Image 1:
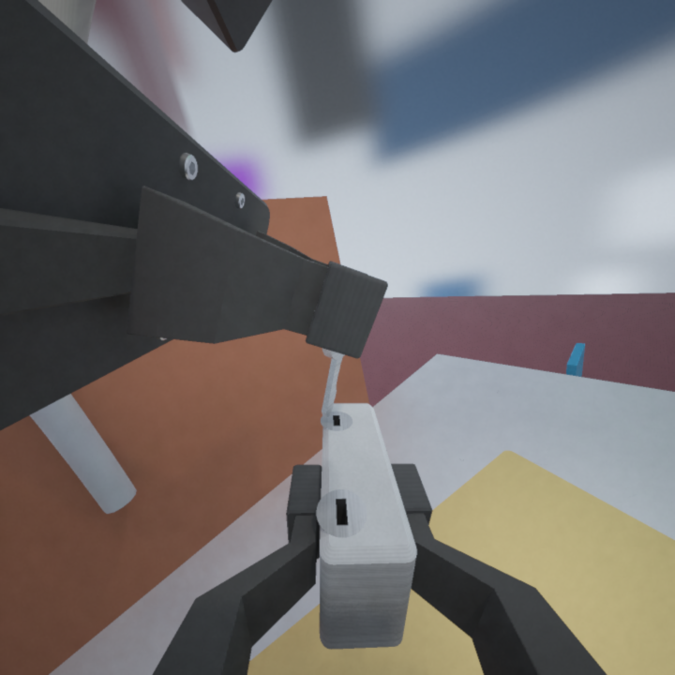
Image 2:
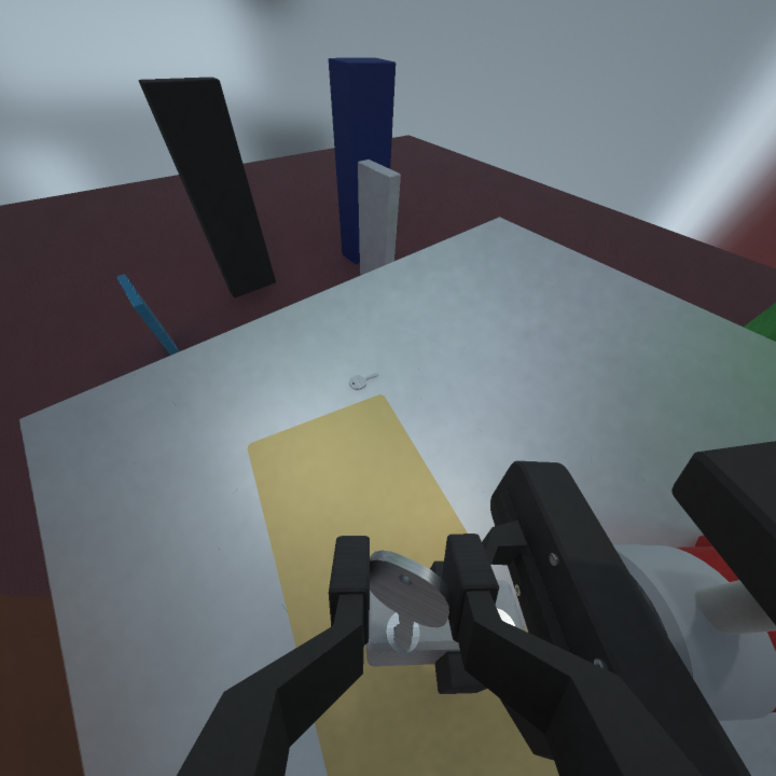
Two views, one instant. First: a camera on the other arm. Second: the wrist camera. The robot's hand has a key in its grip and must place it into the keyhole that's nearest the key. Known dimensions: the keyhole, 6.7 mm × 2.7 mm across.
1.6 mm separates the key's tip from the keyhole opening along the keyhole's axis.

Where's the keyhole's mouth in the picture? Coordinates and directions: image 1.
[336, 420]
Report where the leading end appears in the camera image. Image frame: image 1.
[326, 415]
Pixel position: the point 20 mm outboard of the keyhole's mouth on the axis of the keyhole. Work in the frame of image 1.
[337, 371]
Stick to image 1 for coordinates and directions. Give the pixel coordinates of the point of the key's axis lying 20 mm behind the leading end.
[336, 366]
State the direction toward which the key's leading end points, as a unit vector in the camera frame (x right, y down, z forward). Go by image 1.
[-0.18, 0.95, 0.27]
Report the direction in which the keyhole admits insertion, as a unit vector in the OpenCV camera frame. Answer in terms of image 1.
[-0.02, 0.95, 0.30]
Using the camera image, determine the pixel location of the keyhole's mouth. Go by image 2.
[403, 631]
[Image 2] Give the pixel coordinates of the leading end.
[402, 644]
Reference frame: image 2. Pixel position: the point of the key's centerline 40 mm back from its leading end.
[406, 583]
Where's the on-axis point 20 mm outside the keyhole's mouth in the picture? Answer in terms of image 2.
[407, 615]
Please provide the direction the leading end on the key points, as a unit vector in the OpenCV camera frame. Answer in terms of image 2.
[-0.01, 0.87, 0.50]
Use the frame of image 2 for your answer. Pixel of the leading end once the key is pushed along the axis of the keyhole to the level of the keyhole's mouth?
[401, 645]
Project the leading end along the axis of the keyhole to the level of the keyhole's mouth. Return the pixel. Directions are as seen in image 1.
[326, 419]
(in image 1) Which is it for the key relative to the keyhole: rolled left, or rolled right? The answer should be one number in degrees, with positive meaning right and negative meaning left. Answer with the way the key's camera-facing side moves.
-27
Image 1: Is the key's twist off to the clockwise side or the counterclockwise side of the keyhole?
clockwise
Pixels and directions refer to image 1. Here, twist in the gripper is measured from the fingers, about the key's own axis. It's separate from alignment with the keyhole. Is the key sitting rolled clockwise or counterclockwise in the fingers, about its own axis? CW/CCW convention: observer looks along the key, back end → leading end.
clockwise
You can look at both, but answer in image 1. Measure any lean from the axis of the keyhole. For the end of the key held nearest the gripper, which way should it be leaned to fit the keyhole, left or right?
left
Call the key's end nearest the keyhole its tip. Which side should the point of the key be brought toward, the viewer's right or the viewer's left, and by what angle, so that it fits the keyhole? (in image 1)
The viewer's right, 9°
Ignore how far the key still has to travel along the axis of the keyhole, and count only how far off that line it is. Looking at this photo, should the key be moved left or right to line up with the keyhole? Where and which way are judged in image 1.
It should be moved right.
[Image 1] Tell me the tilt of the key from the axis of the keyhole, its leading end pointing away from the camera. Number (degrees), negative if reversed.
-1
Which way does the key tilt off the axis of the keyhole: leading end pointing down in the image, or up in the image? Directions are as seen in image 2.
down
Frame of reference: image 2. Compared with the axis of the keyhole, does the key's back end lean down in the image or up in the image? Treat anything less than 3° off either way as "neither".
up
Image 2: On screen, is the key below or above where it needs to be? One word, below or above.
below
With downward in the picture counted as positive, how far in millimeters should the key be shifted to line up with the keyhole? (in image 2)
-3.9 mm
